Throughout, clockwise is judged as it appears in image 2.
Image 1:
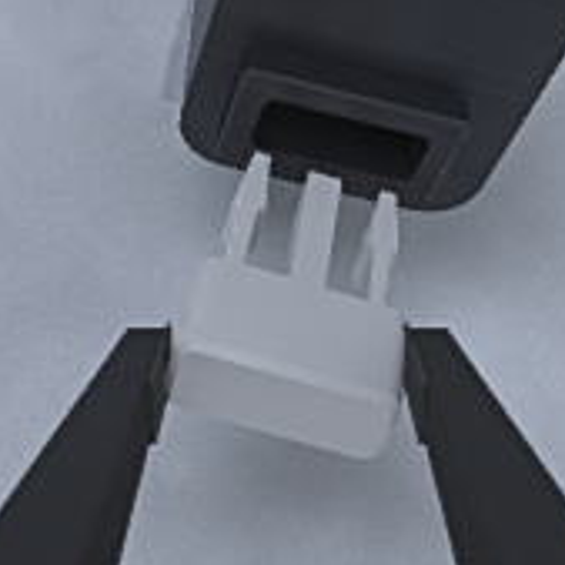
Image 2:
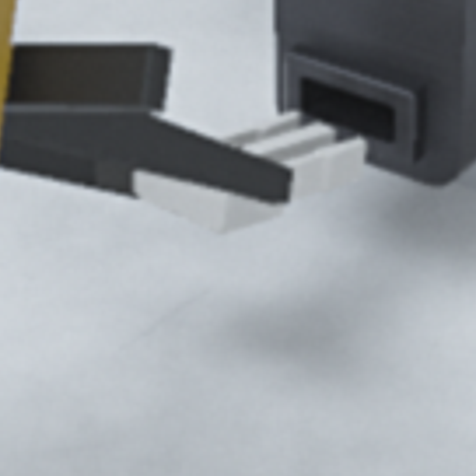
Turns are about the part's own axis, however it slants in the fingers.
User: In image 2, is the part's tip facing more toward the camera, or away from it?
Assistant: Away
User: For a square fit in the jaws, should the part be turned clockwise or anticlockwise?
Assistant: Anticlockwise
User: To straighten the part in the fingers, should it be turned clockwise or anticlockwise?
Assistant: Anticlockwise
